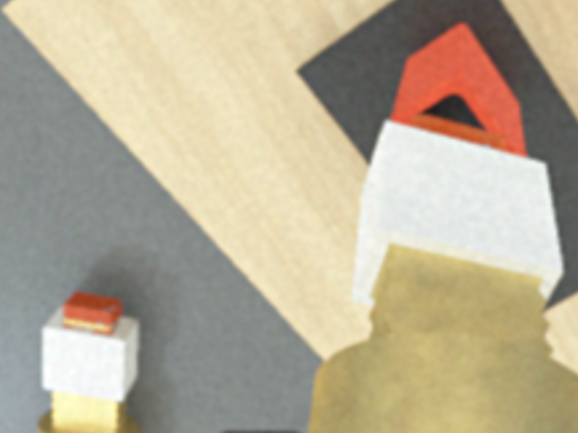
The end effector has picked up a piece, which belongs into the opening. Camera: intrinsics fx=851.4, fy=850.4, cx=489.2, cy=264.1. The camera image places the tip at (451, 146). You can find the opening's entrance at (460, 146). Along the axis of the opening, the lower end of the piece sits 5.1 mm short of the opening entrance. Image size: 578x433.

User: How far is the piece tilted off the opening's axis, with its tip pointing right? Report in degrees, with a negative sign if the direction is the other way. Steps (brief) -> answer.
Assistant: Tip at (451, 146)
50 mm back along its center line: (461, 408)
If it were straight, that would be at (439, 315)
The difference has a component of 27.4 px right
At about 9.51 px/mm, that's 27.4 / 9.51 = 2.9 mm
Its tail end leans asin(2.9 / 50) = 3° that way, so its tip points left
Final answer: -3
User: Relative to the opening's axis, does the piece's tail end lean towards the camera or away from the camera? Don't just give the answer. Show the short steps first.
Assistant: If it were straight, the piece would be seen about 20° from end-on
It's seen about 35° from end-on
Its tail end leans 35 - 20 = 15° away from the camera, so its tip points towards the camera
Final answer: Away
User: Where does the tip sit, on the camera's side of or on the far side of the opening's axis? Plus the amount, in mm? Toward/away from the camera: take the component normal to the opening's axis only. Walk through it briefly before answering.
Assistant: Tip at (451, 146), opening at (460, 146)
Gap along the axis ≈ 5.1 mm
Pushed straight in, it lands at (452, 135)
Its miss has a component of 10.9 px towards the camera
Scale that way ≈ 6.0 px/mm
Offset = 10.9 / 6.0 = 1.8 mm
Final answer: 1.8 mm to the camera's side
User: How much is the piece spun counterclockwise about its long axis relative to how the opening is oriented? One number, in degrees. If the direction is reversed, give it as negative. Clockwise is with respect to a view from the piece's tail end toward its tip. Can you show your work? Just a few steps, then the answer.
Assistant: Across its tip, its midline runs from (407, 134) to (495, 157)
Matched to the opening, that would run from (424, 113) to (477, 176)
So it's rolled about 37° counterclockwise
Final answer: 37
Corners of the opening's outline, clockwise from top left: (404, 122), (457, 87), (514, 169), (463, 201)
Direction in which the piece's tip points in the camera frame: [-0.05, -0.68, 0.73]
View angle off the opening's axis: 20°
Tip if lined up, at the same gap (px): (459, 158)
